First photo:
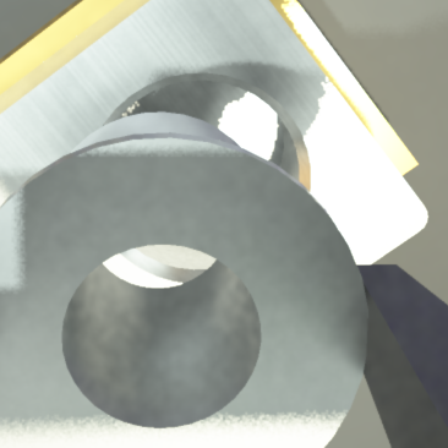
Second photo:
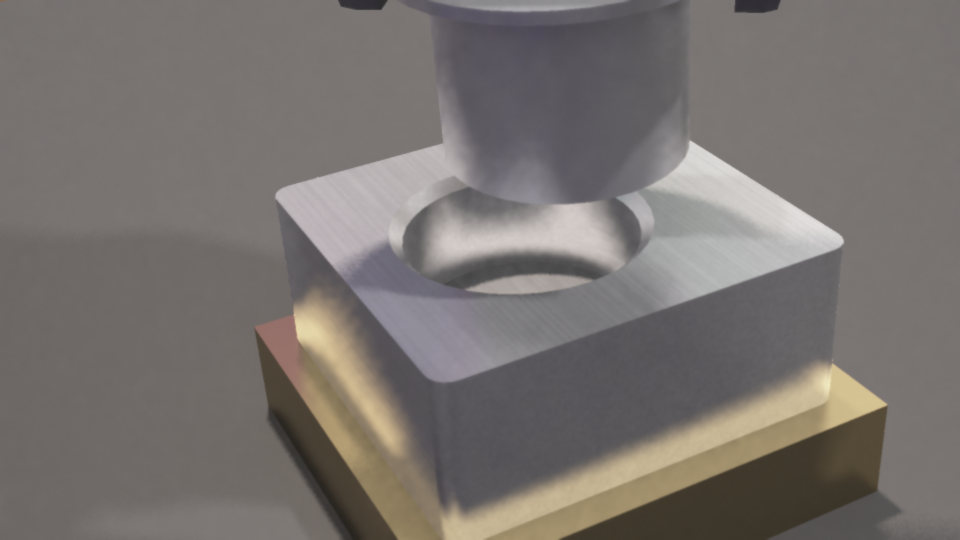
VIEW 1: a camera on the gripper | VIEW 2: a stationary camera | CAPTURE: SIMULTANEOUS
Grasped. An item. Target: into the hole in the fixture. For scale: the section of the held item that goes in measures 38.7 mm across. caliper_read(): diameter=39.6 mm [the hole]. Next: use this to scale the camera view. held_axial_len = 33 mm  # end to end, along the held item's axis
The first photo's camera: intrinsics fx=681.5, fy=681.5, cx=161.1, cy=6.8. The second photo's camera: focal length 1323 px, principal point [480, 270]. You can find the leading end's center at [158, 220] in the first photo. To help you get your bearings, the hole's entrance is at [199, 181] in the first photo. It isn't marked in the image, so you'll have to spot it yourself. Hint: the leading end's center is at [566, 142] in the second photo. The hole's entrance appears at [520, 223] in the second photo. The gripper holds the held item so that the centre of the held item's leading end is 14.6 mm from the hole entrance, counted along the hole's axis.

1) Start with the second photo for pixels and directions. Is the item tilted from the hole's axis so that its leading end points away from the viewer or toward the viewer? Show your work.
If it were straight, the item would be seen about 64° from end-on
It's seen about 62° from end-on
Its rear end leans 64 - 62 = 2° toward the viewer, so its leading end points away from the viewer
So: away
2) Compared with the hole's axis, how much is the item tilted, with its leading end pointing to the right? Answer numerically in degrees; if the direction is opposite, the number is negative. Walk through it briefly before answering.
Leading end at [566, 142]
20 mm back along its center line: [559, 24]
If it were straight, that would be at [562, 22]
The difference has a component of 3.0 px to the left
At about 6.68 px/mm, that's 3.0 / 6.68 = 0.4 mm
Its rear end leans asin(0.4 / 20) = 1° that way, so its leading end points to the right
So: 1
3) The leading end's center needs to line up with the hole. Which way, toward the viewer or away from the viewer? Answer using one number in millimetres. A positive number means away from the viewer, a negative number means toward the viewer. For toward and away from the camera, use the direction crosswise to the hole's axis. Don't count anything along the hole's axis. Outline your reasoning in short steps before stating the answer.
The second photo: leading end at [566, 142], hole at [520, 223]
The first photo: leading end at [158, 220], hole at [199, 181]
Let g be the gap along the axis, d the offset away from the second photo's camera, and s the offset to the right in the second photo
s ≈ 7.9 mm
In the second photo it looks 12.3 mm out along the axis: 0.87 g + 0.49 d - 0.01 s = 12.3
In the first photo it looks 5.6 mm out along the axis: 0.42 g + 0.91 d + 0.03 s = 5.6
Solving: g = 14.7 mm, d = -0.9 mm
So: 0.9
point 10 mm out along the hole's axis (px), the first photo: [202, 205]
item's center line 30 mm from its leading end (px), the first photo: [161, 325]
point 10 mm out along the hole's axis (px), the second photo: [517, 168]
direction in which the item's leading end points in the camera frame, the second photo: [0.08, 0.84, 0.54]
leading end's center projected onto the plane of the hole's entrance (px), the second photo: [568, 223]
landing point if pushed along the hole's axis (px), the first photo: [158, 183]
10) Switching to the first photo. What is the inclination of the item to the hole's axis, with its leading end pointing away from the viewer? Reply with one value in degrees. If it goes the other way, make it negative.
2
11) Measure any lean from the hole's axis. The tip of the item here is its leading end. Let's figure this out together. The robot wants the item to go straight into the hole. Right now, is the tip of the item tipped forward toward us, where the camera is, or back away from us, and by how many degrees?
Back away from us, 2 degrees.
